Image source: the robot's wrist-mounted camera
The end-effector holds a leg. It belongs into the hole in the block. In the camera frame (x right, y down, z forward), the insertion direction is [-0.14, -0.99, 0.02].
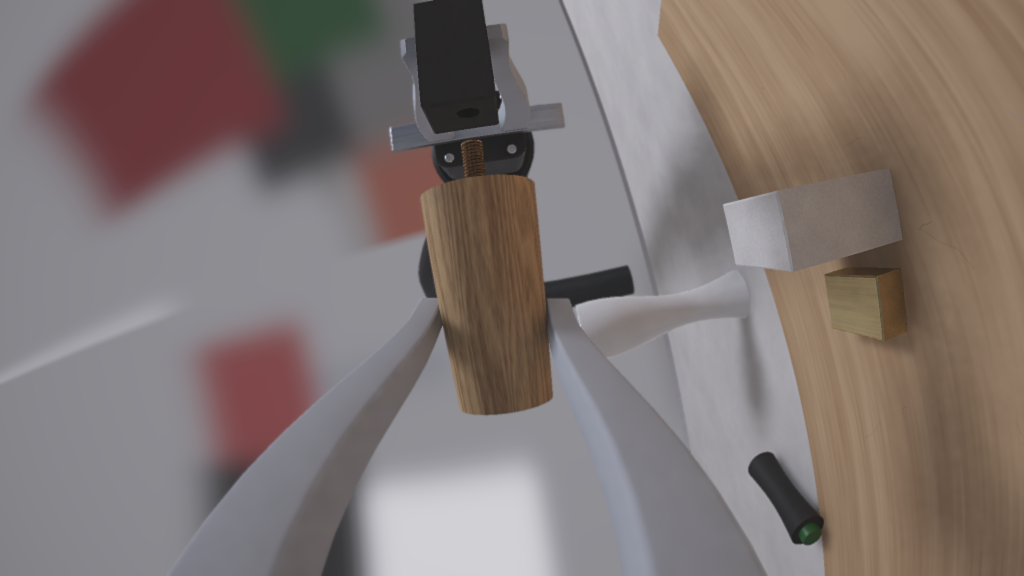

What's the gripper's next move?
Move the leg 1.5 mm to the far side. Then push it straight in.
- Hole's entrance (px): [468, 113]
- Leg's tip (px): [471, 143]
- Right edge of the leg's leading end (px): [482, 142]
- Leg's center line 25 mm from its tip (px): [482, 232]
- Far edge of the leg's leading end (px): [471, 147]
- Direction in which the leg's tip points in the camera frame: [-0.14, -0.99, 0.02]
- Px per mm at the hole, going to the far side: 1.4
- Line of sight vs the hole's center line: 65°
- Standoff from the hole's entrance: 9.8 mm
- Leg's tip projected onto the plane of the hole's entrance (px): [467, 111]
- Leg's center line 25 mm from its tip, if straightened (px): [482, 232]
